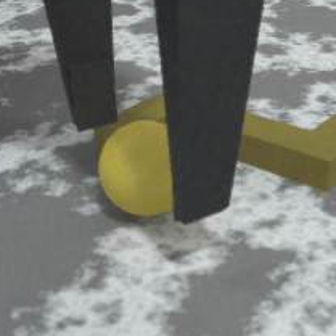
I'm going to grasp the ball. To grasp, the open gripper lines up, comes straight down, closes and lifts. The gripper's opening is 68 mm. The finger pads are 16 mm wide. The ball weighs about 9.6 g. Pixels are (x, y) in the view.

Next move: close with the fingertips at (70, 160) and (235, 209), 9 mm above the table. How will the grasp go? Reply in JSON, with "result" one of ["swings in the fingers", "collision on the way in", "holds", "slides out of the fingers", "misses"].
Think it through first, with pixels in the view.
Way in: clear.
The fingers overlap it by 23 mm from their tips.
Width at the pads: 30 mm
Once gripped, the pads press on it head-on.
Weight: about 9.6 g
Center of mass: (146, 168), 2 mm horizontally from the middle of where it's gripped
The pads can hold that.
Answer: {"result": "holds"}
